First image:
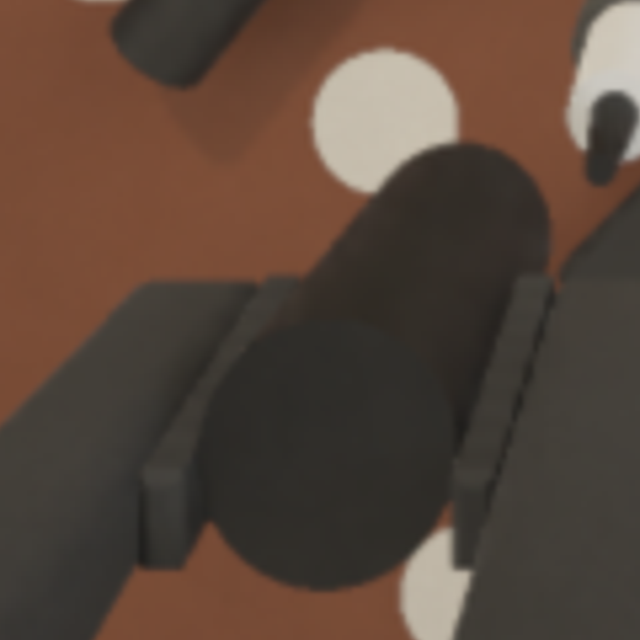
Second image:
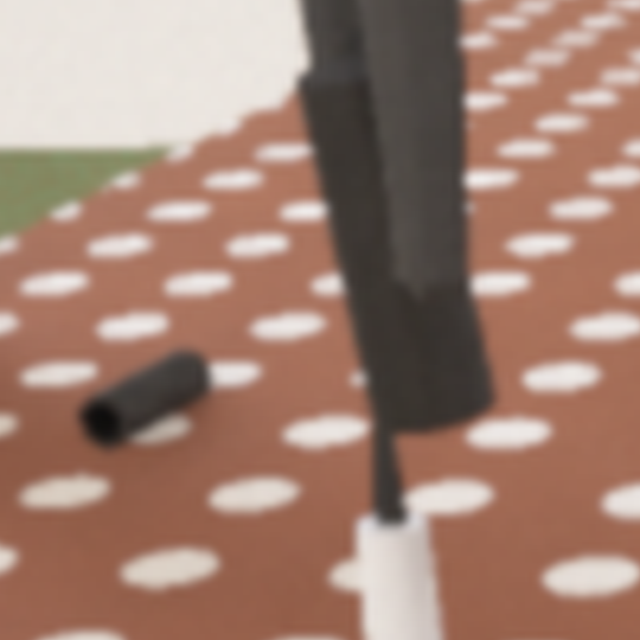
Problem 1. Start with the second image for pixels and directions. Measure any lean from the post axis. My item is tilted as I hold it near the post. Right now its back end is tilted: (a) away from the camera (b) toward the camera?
b

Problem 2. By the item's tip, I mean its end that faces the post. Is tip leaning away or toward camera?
away

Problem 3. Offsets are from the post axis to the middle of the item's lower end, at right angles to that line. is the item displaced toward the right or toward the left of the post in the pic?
toward the right

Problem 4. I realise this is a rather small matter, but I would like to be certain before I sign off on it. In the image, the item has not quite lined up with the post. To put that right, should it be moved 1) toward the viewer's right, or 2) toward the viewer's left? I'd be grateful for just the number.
2

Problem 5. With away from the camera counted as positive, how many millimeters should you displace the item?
7.0 mm

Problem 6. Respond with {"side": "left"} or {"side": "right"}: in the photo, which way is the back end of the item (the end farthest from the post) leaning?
{"side": "left"}
